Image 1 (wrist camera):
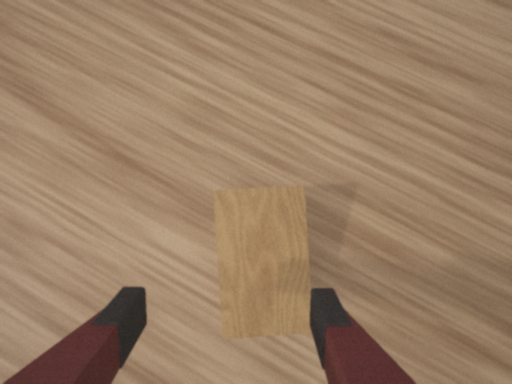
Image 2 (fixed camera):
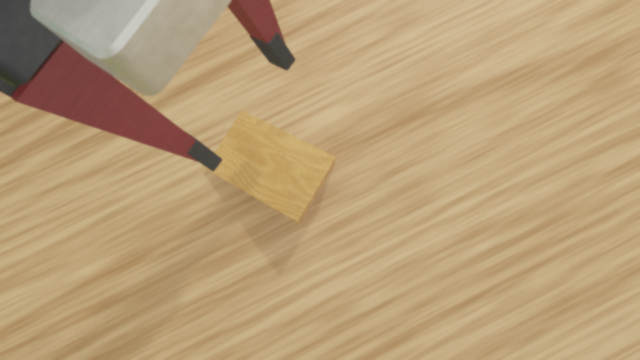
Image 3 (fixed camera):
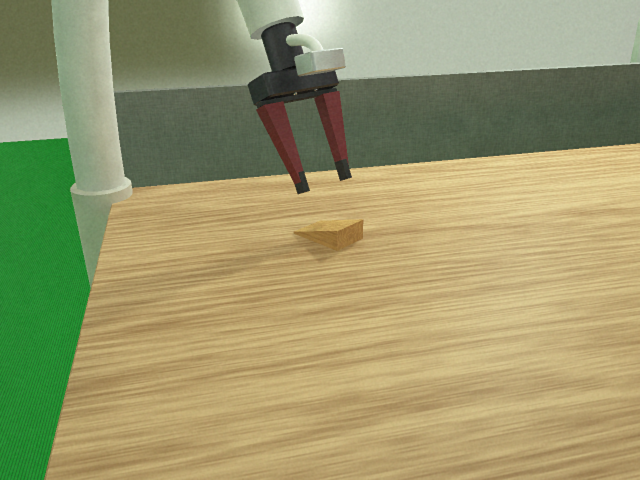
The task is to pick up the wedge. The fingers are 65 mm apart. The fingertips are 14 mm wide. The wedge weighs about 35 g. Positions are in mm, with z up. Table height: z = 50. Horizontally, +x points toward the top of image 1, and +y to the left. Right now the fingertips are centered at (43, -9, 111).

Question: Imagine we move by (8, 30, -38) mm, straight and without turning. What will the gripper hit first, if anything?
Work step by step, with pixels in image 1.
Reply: Path of the gripper's tip: (228, 306) to (176, 285)
Height above the table: 61 mm to 23 mm
Nothing is in the way.
Answer: Nothing

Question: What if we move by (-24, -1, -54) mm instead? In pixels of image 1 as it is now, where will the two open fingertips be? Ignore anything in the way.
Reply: (175, 348) and (297, 349)

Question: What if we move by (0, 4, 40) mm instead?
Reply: (90, 313) and (317, 315)
